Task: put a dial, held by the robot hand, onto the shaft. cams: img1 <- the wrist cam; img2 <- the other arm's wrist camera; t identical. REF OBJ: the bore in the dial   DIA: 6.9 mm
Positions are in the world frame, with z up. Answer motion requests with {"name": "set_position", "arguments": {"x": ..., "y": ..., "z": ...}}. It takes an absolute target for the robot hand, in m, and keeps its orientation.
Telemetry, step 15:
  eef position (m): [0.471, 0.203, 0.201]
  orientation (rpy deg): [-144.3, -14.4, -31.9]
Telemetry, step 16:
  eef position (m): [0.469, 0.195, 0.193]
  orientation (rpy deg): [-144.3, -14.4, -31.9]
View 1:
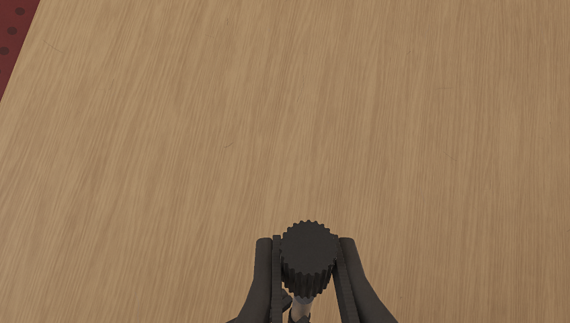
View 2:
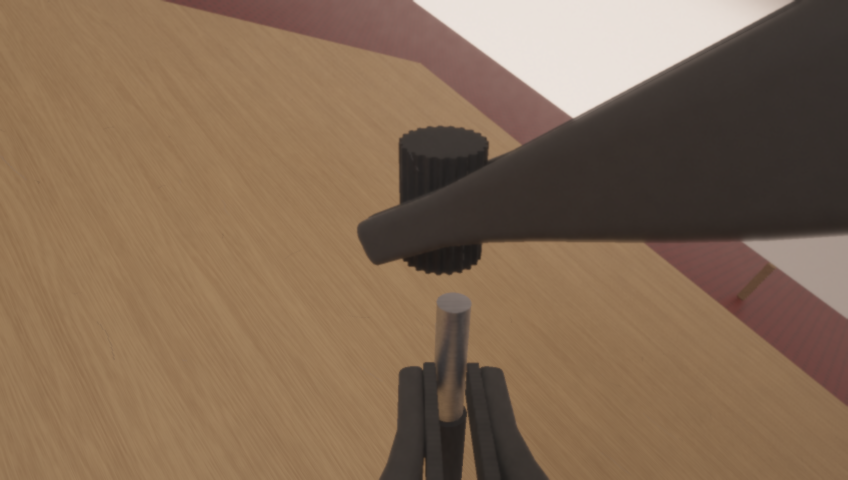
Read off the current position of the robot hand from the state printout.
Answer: [0.469, 0.195, 0.193]
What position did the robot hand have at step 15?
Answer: [0.471, 0.203, 0.201]
